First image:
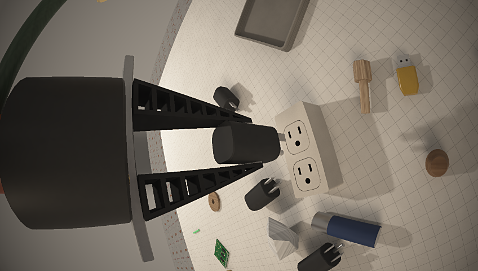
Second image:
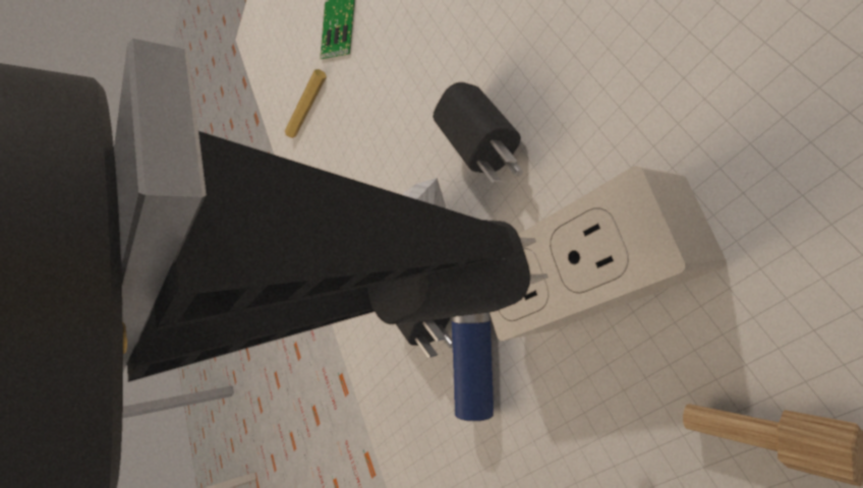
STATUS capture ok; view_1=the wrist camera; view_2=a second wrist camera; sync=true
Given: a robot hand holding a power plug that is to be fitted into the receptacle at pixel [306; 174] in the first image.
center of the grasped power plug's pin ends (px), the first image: [280, 145]
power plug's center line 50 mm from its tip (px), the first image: [230, 143]
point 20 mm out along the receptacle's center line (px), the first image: [293, 178]
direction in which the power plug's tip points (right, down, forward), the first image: [0.81, 0.07, 0.58]
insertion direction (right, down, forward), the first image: [0.80, 0.01, 0.60]
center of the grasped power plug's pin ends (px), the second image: [523, 266]
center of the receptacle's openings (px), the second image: [516, 285]
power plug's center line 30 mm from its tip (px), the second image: [463, 267]
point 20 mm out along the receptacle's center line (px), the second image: [483, 288]
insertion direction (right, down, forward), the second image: [0.77, -0.01, 0.63]
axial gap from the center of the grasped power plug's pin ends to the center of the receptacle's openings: 28 mm
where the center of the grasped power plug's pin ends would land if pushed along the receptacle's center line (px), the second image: [570, 263]
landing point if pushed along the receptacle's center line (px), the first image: [299, 145]
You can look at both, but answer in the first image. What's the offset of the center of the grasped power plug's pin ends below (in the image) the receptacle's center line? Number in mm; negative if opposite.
-28
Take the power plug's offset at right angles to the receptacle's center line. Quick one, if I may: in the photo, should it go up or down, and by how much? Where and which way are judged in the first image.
Down, 28 mm
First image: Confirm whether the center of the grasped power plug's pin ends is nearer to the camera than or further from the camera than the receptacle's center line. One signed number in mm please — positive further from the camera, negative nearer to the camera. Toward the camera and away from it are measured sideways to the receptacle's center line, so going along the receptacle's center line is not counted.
3
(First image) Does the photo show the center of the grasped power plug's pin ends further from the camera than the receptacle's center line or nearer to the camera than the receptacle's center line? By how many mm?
further, 3 mm
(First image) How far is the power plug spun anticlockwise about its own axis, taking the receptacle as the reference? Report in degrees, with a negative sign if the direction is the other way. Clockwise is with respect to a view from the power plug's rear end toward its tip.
-2
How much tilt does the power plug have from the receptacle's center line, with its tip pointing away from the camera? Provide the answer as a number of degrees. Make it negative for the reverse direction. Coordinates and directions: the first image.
-1
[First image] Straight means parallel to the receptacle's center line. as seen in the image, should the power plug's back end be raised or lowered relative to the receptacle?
it should be lowered.
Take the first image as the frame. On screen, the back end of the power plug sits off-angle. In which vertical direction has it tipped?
Up
